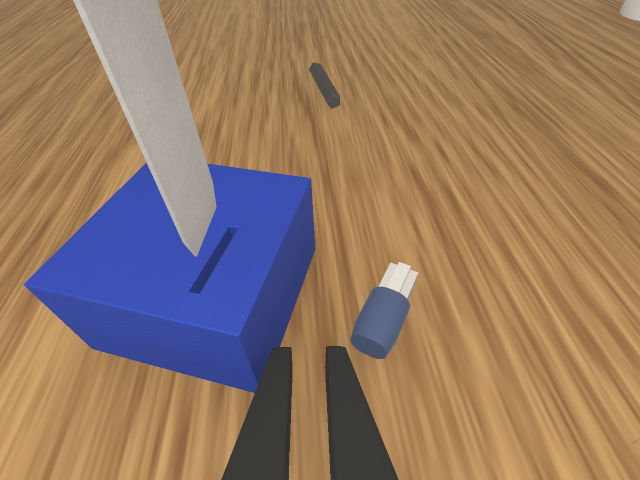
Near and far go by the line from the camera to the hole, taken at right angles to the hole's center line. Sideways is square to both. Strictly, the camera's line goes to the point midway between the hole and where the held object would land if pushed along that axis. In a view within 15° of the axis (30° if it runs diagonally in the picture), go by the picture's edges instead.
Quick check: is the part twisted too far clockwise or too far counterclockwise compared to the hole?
counterclockwise

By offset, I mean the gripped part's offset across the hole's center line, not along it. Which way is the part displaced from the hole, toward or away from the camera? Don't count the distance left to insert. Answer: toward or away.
away

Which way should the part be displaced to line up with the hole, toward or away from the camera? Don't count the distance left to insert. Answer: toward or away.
toward

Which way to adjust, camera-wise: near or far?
Near.
